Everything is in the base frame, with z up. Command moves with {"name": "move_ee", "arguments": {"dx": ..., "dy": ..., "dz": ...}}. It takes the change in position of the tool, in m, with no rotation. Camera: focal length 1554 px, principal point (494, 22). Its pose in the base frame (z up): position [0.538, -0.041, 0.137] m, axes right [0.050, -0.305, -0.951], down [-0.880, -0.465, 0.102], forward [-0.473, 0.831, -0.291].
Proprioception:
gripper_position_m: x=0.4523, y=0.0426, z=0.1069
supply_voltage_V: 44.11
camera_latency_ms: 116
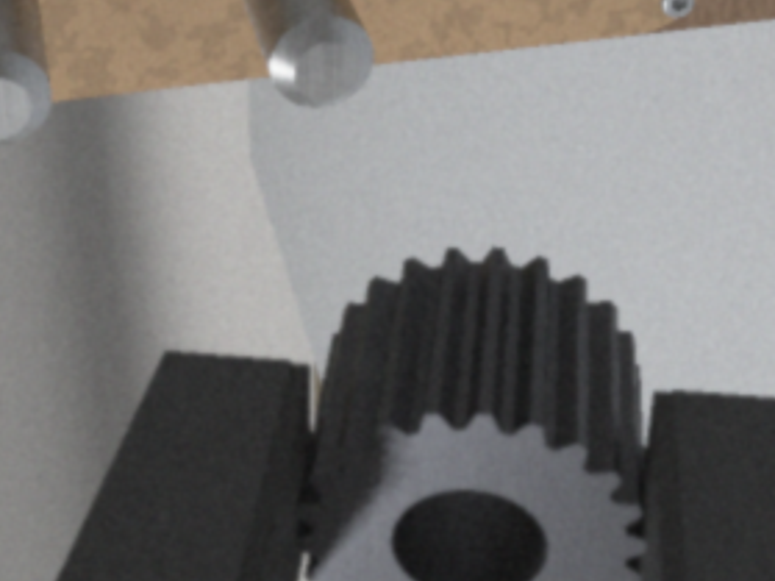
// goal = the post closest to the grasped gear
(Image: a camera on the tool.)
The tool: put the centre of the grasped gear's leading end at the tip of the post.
{"name": "move_ee", "arguments": {"dx": 0.0054, "dy": 0.0415, "dz": 0.0041}}
